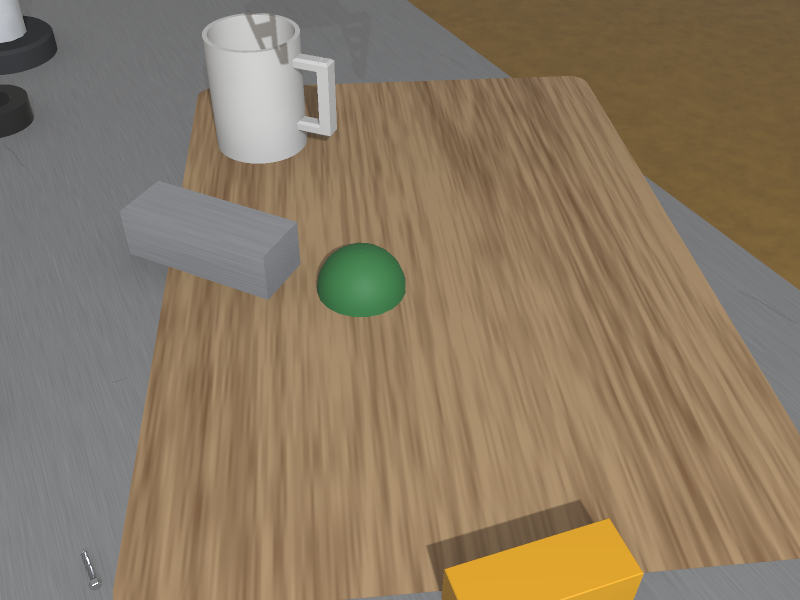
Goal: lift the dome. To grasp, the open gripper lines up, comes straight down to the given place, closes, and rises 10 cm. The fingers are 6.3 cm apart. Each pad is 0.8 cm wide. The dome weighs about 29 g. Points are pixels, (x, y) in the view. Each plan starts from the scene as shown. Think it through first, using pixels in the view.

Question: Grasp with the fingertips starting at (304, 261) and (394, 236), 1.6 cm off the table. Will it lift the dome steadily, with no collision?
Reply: Way in: clear.
The fingers overlap it by 0.7 cm from their tips.
They meet a corner or a slope.
That's too steep for friction to hold.
Answer: No.

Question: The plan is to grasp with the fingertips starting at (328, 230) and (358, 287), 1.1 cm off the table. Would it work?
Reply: Way in: a finger hits the dome at (363, 269).
Answer: No
